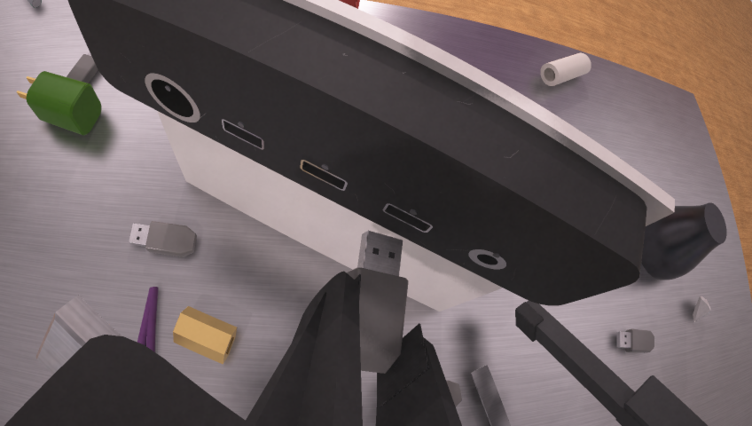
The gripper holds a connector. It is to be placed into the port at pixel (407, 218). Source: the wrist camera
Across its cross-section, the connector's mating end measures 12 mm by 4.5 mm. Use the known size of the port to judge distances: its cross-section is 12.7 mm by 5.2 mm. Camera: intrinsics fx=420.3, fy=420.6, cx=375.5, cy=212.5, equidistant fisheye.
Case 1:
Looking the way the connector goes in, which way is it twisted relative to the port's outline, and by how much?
Clockwise, 13°

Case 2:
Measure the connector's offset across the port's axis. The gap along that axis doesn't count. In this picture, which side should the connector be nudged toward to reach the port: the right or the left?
It should be nudged toward the right.

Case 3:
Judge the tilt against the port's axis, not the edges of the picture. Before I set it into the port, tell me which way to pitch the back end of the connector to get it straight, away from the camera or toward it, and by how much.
Toward the camera by 3°

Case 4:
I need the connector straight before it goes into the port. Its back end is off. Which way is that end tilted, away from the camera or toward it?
Away from the camera.

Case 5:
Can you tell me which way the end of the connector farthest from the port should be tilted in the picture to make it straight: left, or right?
Left

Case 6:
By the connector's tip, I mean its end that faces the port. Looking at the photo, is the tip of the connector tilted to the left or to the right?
To the left.

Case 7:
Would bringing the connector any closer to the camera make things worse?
No
